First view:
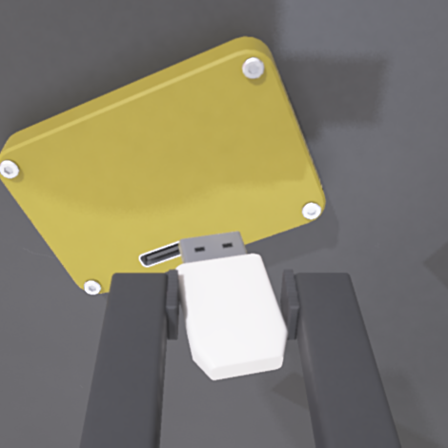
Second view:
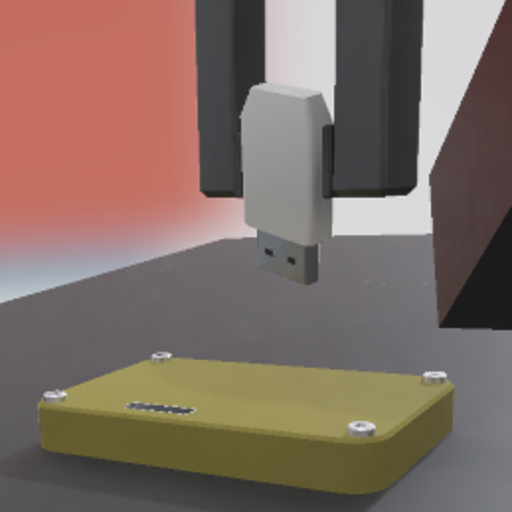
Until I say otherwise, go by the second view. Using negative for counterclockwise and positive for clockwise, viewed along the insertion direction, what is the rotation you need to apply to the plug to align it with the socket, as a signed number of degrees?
-24°

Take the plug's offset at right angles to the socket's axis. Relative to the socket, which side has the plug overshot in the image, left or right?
Right

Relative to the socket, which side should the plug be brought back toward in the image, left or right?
Left

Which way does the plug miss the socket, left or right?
right

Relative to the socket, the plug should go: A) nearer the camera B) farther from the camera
A

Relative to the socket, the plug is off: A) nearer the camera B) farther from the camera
B

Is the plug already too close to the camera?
No

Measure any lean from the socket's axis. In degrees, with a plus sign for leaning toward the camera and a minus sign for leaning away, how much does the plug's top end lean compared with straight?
+16°

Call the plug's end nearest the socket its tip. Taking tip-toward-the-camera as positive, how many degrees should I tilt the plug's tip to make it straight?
16 degrees

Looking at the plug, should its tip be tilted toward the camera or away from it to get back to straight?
toward

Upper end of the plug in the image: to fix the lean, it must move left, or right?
right

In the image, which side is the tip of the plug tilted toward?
Right

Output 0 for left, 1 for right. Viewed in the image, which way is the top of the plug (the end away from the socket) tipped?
0
